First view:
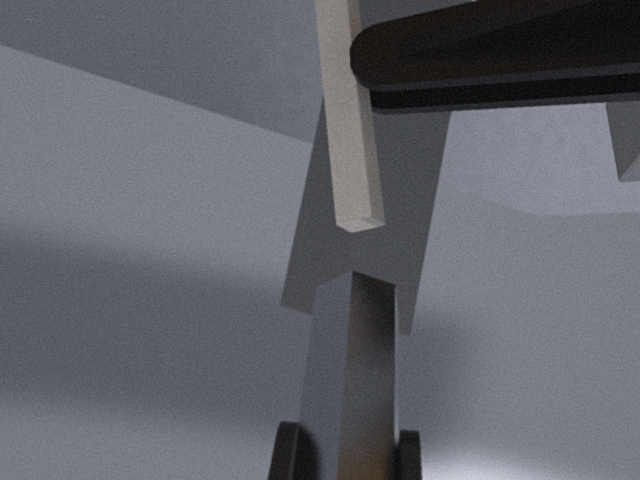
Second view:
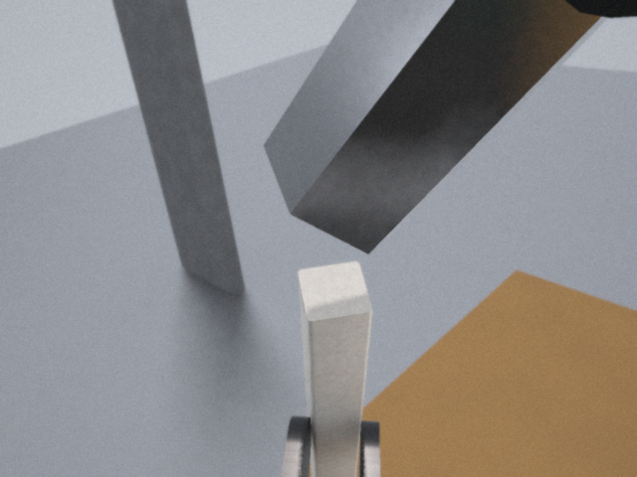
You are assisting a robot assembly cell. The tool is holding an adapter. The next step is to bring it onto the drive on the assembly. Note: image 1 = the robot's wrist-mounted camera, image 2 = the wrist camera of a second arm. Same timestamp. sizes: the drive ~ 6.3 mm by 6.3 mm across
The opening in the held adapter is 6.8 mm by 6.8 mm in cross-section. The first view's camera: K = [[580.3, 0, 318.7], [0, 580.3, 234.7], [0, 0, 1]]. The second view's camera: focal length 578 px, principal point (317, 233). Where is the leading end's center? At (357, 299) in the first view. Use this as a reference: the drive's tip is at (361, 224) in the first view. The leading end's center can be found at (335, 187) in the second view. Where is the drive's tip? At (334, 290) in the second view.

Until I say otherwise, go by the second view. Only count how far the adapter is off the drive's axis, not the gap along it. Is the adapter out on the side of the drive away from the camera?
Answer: Yes

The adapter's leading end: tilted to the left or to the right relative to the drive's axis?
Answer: left

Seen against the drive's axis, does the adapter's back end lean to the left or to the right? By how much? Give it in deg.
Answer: right, 31°

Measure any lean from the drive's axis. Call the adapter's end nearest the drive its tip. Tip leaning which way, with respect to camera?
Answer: Toward the camera.

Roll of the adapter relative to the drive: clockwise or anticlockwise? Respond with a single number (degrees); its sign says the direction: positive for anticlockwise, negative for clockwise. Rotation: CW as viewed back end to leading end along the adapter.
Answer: -18

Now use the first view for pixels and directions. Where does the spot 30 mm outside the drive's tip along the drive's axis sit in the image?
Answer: (381, 415)

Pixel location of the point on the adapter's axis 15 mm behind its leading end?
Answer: (352, 381)

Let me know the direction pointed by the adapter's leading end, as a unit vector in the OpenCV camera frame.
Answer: [0.10, -0.70, 0.71]

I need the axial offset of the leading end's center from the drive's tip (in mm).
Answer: 12.1 mm

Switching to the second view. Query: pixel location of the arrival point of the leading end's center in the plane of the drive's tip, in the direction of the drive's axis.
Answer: (334, 275)

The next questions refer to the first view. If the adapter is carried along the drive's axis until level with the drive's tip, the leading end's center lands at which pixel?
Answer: (350, 226)

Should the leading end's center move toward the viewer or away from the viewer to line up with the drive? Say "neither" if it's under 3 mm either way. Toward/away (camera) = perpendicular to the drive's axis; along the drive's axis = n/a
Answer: neither

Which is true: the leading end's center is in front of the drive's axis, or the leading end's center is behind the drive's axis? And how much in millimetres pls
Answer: behind, 0.3 mm

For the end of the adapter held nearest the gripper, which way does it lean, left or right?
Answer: left

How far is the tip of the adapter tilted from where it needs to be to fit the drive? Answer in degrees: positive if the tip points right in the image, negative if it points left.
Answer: +7°
